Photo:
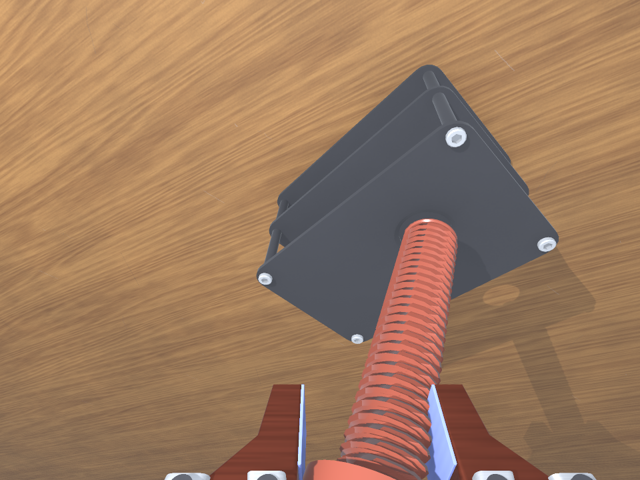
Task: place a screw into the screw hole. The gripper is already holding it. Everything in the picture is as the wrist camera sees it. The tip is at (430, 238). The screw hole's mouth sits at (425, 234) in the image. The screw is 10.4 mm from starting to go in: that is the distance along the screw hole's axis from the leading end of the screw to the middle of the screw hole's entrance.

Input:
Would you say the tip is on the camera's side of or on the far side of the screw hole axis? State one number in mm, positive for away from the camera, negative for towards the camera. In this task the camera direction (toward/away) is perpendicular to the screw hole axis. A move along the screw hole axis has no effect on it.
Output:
-6.5
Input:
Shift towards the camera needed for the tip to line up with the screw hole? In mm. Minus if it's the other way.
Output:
-6.5
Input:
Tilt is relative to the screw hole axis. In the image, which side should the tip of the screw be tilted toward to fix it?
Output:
Left
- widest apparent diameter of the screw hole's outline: 53 px
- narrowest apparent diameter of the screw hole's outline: 38 px
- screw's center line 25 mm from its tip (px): (420, 285)
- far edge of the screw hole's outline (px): (429, 252)
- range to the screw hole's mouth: 15.7 cm
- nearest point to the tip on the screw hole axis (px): (428, 251)
